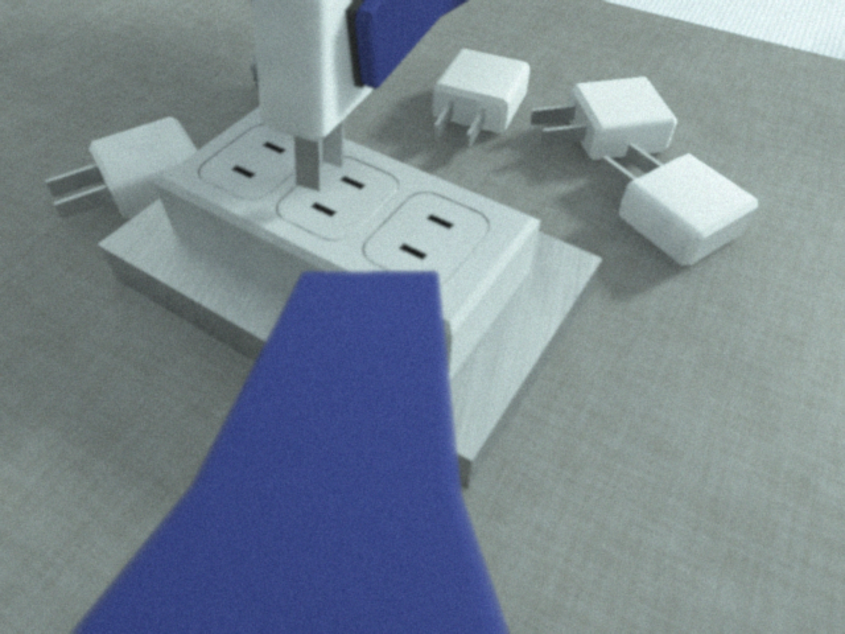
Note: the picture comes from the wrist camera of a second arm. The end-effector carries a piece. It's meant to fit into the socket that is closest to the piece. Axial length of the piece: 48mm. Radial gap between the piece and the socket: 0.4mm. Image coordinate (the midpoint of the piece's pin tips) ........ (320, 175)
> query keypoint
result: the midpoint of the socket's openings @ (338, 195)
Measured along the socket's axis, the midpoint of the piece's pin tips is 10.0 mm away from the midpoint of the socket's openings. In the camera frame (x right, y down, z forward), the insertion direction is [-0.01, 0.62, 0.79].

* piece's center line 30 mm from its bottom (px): (319, 54)
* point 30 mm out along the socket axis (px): (325, 94)
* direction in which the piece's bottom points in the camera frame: [-0.10, 0.72, 0.68]
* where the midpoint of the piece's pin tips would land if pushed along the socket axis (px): (325, 206)
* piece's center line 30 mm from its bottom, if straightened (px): (304, 63)

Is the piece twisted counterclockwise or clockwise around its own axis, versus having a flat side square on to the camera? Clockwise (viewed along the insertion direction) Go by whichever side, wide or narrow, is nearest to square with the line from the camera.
clockwise

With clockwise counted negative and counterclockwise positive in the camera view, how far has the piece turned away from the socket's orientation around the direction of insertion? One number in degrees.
+13.1°

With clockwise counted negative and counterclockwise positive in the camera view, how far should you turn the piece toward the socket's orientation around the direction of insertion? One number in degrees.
-13.1°

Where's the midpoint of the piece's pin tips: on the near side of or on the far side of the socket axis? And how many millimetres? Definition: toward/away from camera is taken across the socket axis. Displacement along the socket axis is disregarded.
near side, 3.4 mm

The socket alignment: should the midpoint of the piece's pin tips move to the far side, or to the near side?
far side

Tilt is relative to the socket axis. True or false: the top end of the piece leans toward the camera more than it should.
False

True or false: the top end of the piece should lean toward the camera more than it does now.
True

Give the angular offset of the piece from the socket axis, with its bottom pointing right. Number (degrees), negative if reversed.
-6.5
